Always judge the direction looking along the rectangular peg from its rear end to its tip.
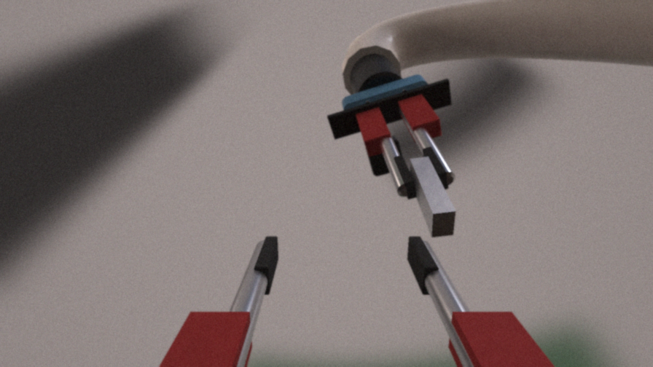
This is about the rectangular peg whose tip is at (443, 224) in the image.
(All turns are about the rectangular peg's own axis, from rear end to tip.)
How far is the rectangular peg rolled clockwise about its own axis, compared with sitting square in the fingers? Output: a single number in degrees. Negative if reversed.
-10
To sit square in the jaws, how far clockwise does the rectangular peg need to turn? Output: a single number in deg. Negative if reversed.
10
